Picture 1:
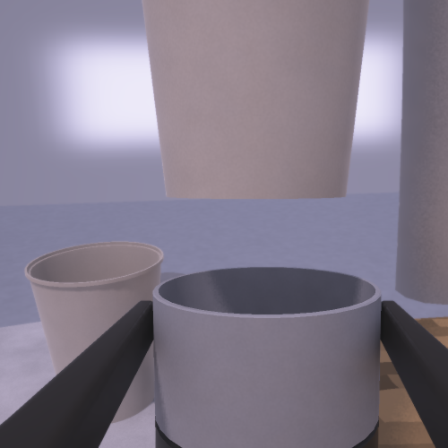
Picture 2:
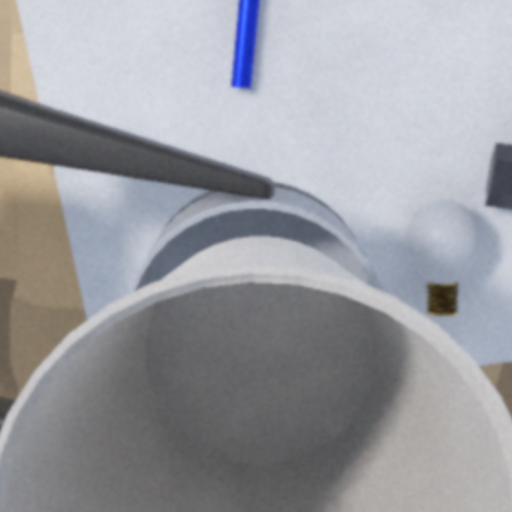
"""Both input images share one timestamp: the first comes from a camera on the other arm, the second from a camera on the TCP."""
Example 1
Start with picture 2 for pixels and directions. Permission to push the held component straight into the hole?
Yes. It's lined up and straight, so guide it straight in.
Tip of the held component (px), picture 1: (256, 196)
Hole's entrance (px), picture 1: (267, 285)
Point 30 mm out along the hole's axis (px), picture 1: (267, 188)
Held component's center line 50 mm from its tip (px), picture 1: (256, 28)
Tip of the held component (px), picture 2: (260, 354)
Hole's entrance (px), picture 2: (255, 335)
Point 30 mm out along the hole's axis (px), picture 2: (255, 370)
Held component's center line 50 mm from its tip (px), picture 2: (260, 432)
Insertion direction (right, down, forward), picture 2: [-0.01, -0.20, 0.98]
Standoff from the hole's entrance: 27.7 mm
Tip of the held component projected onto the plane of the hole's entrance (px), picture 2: (260, 324)
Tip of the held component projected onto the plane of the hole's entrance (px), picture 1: (256, 285)
